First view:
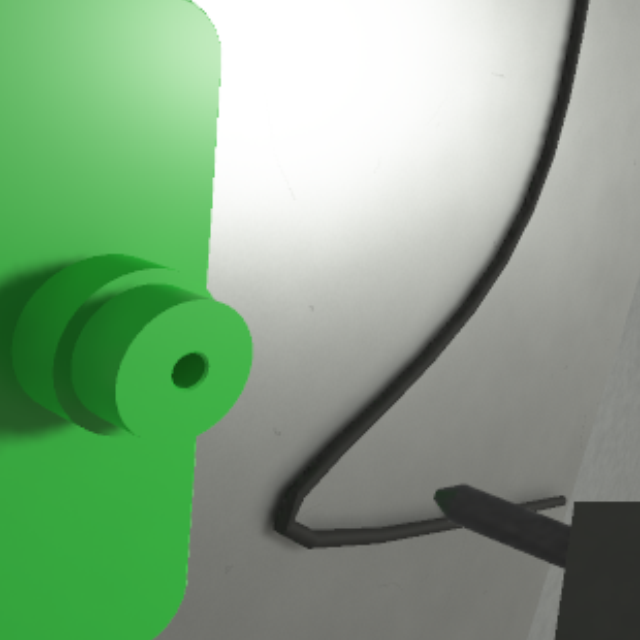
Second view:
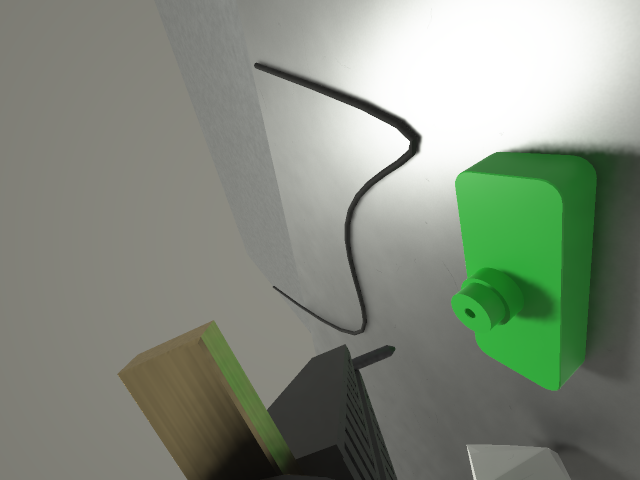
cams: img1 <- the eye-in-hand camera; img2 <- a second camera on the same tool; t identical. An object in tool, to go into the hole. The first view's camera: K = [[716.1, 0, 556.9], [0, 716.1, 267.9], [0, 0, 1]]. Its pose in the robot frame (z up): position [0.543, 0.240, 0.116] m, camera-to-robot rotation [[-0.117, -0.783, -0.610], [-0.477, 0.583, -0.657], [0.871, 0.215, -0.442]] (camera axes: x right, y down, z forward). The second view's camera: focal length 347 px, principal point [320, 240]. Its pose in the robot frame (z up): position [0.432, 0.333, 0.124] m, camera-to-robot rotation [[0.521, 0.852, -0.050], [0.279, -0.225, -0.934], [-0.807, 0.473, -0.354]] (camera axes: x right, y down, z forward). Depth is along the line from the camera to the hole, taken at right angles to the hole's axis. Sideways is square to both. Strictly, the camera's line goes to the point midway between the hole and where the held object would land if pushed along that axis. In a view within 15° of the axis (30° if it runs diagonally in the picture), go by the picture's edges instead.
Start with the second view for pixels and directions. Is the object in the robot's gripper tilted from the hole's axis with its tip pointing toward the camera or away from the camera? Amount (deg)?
toward, 3°
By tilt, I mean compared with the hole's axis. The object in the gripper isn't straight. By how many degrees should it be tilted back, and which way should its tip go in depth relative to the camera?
3°, tip away from the camera
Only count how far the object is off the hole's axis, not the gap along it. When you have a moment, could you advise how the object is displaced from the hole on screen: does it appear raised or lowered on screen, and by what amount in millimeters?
Raised, 8 mm
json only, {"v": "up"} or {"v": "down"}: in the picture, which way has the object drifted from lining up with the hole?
{"v": "up"}
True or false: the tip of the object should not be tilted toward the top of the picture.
False
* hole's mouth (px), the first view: [190, 371]
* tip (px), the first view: [436, 494]
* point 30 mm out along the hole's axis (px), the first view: [369, 448]
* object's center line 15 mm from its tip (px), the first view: [560, 544]
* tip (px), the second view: [394, 348]
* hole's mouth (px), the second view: [470, 313]
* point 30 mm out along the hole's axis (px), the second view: [418, 356]
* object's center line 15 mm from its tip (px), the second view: [359, 362]
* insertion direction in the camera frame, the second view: [0.81, -0.47, 0.35]
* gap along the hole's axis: 36 mm
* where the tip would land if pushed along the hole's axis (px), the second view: [457, 298]
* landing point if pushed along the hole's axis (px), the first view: [225, 400]
